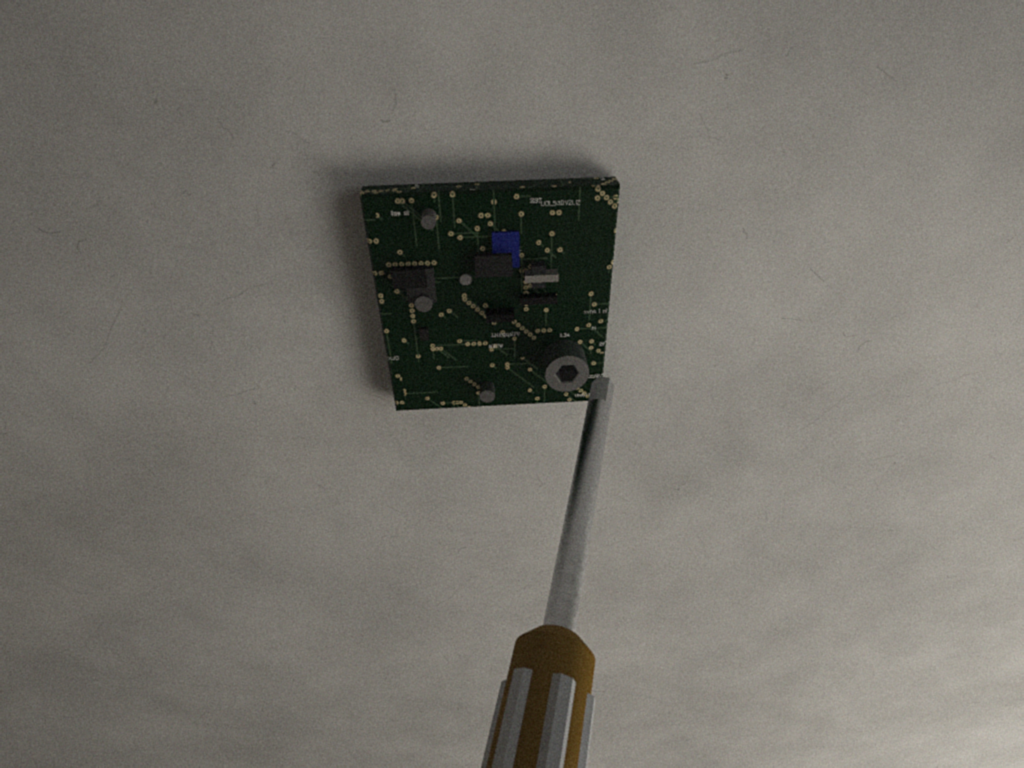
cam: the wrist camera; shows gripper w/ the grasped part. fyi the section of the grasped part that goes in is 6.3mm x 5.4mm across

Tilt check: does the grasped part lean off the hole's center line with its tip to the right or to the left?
Right

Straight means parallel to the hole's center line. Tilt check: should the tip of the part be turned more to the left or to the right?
left

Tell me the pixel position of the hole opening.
[567, 374]

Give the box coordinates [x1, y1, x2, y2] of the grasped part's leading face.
[592, 375, 614, 391]

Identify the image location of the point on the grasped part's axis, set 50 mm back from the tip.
[576, 531]

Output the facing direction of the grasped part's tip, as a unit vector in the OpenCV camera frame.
[0.23, -0.63, 0.74]

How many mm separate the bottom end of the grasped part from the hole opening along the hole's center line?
7.4 mm

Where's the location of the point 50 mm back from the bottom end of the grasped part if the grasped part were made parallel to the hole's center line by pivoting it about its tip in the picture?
[646, 526]

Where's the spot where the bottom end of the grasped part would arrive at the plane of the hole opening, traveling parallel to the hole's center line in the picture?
[598, 368]
